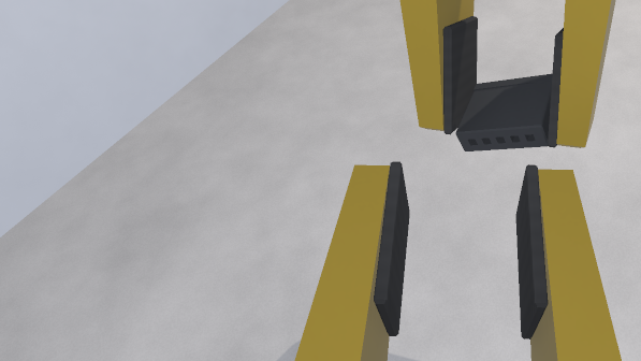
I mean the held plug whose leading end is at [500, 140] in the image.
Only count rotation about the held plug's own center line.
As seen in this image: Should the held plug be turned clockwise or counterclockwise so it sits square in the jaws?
clockwise
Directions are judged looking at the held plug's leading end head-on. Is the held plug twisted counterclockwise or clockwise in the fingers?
counterclockwise
